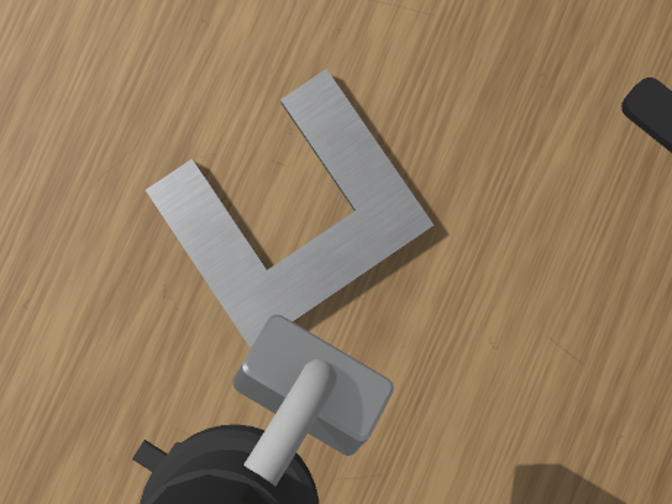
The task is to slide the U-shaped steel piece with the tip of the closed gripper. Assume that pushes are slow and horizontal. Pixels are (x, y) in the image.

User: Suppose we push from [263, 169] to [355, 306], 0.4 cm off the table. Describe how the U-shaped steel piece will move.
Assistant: It slides along with almost no turn.

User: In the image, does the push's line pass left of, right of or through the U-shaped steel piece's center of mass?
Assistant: Through it

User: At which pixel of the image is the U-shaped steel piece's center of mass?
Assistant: [297, 220]

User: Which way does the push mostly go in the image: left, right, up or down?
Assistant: down
